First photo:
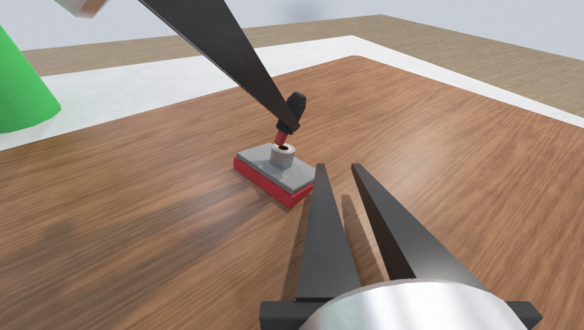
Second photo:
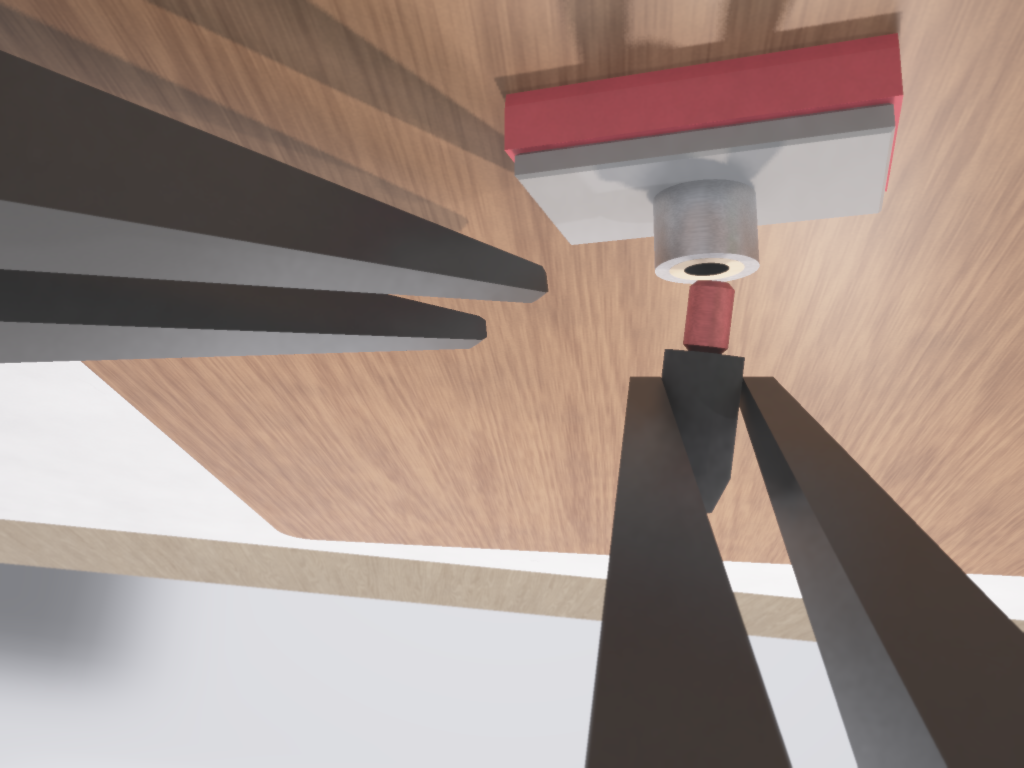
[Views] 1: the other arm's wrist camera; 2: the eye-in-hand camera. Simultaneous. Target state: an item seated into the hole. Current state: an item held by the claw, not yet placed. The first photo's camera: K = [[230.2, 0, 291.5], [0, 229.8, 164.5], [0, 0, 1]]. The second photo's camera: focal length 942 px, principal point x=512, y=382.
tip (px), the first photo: x=278, y=143
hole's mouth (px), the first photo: x=283, y=147
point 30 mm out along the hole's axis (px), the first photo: x=289, y=114
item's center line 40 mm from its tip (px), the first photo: x=297, y=100
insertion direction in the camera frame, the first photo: [-0.17, 0.85, 0.50]
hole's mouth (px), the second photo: x=706, y=269
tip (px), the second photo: x=713, y=281
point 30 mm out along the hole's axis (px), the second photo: x=712, y=415
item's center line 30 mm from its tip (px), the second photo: x=695, y=434
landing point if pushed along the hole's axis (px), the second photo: x=712, y=259
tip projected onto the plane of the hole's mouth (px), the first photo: x=277, y=148

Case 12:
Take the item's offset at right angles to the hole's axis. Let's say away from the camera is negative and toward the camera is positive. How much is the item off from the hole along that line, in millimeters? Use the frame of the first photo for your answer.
+4 mm

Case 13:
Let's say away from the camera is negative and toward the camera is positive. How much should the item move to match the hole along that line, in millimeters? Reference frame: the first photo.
-4 mm

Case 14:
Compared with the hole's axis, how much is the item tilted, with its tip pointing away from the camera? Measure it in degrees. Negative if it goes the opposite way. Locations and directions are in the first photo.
-1

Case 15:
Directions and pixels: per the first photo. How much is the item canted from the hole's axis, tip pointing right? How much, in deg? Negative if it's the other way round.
-14

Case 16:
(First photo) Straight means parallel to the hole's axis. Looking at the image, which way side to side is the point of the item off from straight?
Left

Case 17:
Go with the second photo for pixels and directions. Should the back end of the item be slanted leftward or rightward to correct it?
It should be slanted rightward.
